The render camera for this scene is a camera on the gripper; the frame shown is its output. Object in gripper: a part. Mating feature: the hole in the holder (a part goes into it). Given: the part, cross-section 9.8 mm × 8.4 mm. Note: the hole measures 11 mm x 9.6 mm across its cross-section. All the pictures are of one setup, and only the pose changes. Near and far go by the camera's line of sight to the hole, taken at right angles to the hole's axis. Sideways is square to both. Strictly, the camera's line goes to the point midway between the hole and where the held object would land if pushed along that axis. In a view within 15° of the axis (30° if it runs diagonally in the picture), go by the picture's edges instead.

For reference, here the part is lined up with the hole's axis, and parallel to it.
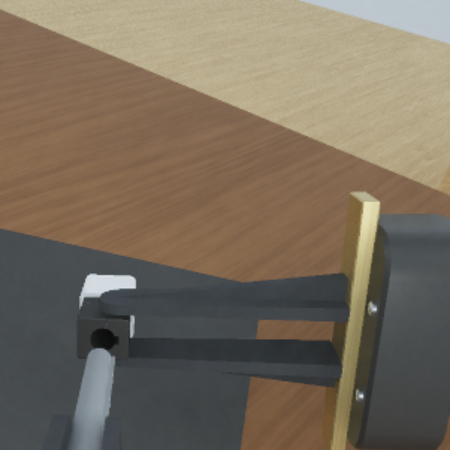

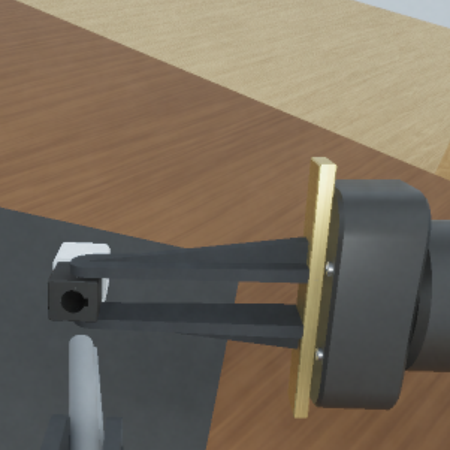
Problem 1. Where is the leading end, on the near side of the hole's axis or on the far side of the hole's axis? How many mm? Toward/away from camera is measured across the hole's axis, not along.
far side, 2 mm
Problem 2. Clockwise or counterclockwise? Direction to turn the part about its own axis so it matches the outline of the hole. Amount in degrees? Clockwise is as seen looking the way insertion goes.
counterclockwise, 23.5°
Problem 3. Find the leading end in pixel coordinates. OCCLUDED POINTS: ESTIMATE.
[80, 344]
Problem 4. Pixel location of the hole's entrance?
[72, 301]
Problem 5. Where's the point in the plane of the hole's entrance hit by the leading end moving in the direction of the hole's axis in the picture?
[89, 311]

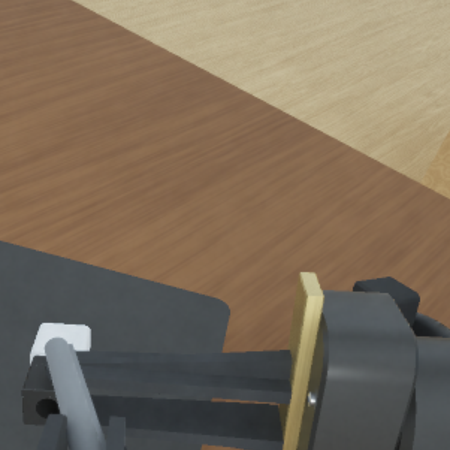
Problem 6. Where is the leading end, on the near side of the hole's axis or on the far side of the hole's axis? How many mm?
near side, 32 mm
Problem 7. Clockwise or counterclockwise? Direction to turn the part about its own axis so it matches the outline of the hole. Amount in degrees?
clockwise, 1.5°
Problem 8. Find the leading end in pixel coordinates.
[56, 346]
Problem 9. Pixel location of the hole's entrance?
[48, 408]
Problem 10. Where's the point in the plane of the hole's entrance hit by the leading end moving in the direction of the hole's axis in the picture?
[58, 338]

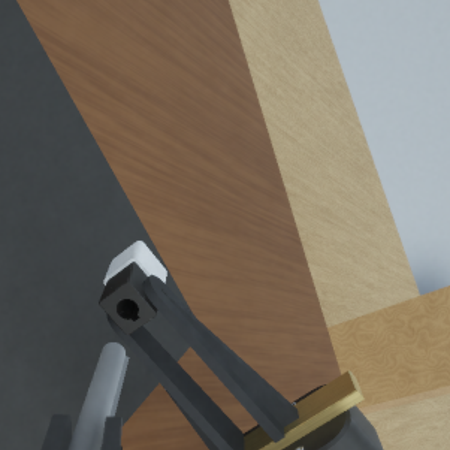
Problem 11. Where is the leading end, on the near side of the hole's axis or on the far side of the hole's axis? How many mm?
near side, 4 mm
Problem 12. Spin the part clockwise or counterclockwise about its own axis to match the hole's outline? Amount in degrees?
clockwise, 23.4°
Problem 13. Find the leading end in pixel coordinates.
[114, 352]
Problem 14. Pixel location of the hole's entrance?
[127, 309]
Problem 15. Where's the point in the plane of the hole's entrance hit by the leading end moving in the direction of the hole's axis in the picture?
[128, 301]

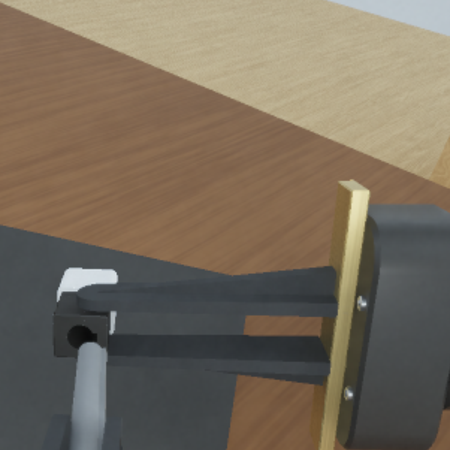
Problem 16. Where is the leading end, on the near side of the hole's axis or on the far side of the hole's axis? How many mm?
far side, 2 mm
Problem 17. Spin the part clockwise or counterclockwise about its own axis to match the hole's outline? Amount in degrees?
clockwise, 11.1°
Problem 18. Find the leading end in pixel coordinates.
[90, 352]
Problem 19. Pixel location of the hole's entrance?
[80, 337]
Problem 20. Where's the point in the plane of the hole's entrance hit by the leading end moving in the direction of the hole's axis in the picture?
[92, 343]

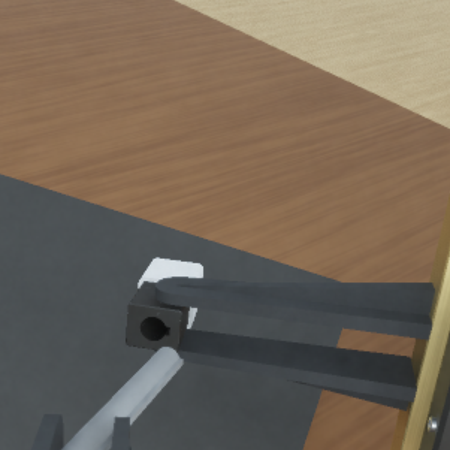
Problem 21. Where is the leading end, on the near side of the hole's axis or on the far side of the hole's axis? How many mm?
far side, 2 mm
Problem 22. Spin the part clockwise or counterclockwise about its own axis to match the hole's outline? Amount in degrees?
clockwise, 1.7°
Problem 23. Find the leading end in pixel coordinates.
[169, 357]
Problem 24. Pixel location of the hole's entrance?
[153, 329]
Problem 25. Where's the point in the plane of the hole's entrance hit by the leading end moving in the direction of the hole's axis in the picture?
[174, 343]

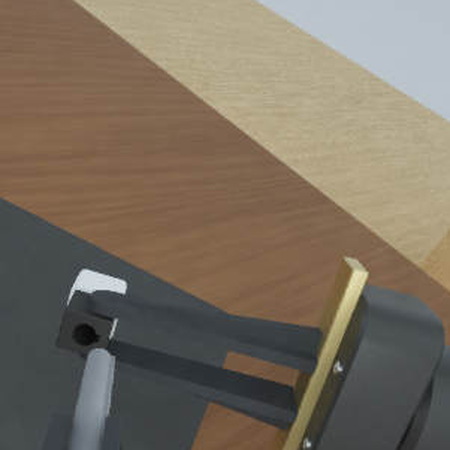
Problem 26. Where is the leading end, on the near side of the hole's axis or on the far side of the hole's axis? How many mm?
near side, 4 mm
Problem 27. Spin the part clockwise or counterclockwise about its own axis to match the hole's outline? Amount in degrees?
clockwise, 18.5°
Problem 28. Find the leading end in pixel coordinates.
[99, 358]
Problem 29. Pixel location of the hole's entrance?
[84, 334]
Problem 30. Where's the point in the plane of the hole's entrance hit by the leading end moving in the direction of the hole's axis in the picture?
[106, 331]

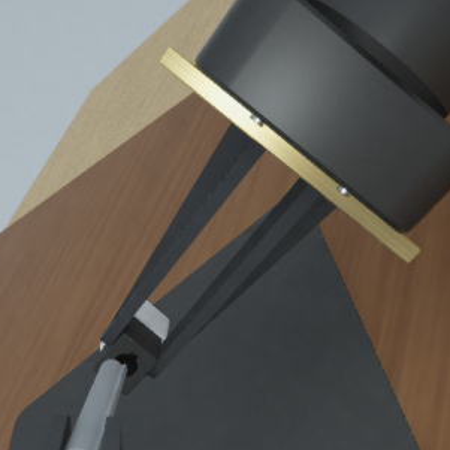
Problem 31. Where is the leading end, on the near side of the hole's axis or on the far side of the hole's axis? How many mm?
near side, 1 mm
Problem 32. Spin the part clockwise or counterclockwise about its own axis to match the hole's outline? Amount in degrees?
counterclockwise, 33.2°
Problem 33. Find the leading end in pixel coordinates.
[112, 369]
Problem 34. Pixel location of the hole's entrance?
[124, 365]
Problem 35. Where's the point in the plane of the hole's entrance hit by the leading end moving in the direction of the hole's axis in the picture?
[116, 358]
